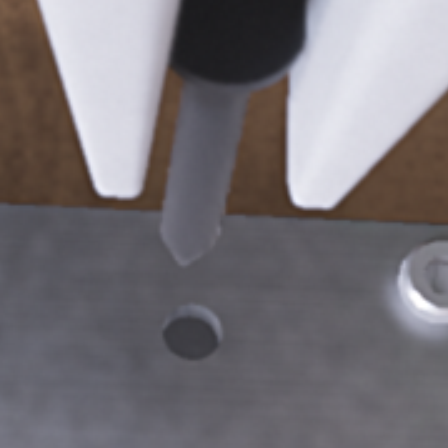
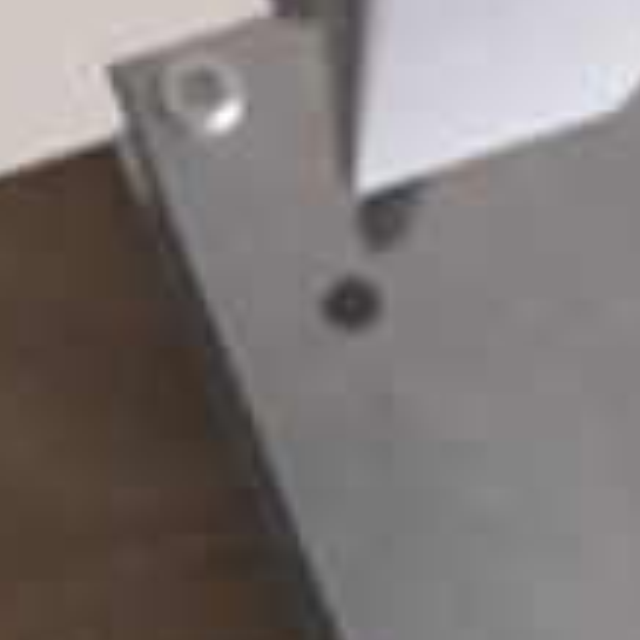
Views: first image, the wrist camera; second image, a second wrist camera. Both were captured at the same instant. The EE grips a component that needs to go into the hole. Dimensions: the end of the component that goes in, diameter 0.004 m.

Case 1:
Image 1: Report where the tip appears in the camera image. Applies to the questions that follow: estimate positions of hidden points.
(183, 262)
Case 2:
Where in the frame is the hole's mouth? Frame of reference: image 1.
(192, 332)
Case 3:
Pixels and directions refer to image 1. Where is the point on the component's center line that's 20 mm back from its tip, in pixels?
(206, 139)
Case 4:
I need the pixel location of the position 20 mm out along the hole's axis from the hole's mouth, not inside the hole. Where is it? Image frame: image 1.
(219, 227)
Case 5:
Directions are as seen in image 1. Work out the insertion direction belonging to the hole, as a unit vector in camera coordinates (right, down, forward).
[-0.06, 0.33, 0.94]
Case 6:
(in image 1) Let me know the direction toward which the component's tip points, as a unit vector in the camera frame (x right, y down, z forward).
[-0.04, 0.31, 0.95]
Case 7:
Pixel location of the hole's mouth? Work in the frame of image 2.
(351, 302)
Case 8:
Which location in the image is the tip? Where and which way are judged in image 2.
(375, 253)
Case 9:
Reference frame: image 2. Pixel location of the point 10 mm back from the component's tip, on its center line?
(390, 194)
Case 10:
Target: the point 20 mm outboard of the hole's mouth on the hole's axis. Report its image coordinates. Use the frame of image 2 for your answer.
(371, 191)
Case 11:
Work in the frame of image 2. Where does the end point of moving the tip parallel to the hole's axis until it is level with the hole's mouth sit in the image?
(361, 324)
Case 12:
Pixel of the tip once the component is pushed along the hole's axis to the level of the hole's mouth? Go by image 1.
(167, 331)
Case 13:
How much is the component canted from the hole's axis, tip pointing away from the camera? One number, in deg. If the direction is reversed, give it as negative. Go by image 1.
1
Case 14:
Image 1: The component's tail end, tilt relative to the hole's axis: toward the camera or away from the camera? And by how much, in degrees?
toward, 1 degree
